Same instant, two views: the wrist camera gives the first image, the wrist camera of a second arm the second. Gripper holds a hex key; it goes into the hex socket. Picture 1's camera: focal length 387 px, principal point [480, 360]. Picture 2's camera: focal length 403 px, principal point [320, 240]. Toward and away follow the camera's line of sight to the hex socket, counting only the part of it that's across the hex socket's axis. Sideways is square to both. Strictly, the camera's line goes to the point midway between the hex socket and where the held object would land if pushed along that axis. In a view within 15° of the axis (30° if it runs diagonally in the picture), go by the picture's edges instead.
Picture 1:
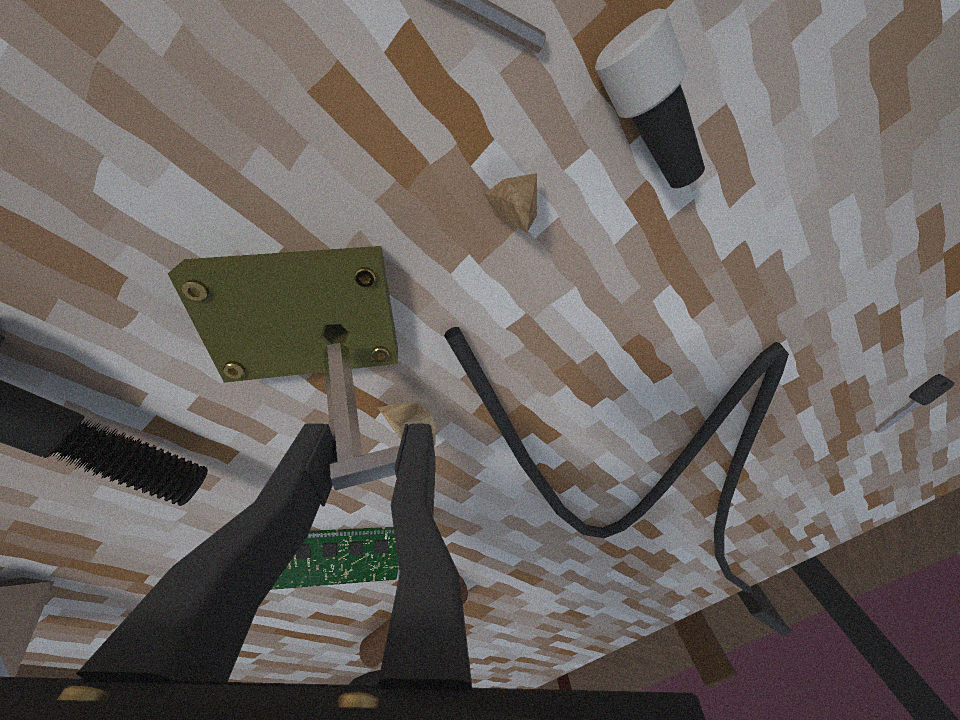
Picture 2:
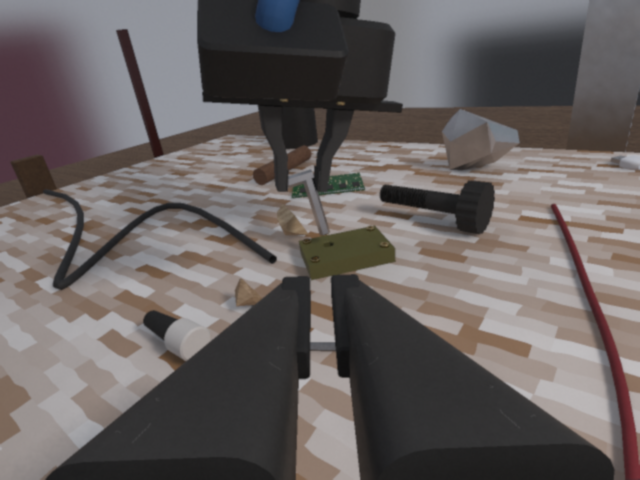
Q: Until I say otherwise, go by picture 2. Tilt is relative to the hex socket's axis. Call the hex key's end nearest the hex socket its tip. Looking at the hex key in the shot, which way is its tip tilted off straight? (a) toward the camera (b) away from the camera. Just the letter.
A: a
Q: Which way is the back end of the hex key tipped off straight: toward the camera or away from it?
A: The back end is tipped away from the camera.
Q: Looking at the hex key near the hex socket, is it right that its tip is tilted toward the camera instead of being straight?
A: Yes
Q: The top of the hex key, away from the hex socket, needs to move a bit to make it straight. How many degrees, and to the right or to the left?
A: 10.3° to the right
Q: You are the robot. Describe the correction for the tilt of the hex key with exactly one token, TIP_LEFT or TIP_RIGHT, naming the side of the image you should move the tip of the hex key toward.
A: TIP_LEFT
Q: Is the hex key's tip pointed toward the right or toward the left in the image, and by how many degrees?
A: Toward the right, 10.3°
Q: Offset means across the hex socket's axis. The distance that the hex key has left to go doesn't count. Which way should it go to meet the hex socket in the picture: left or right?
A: Right
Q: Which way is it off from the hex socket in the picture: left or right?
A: Left
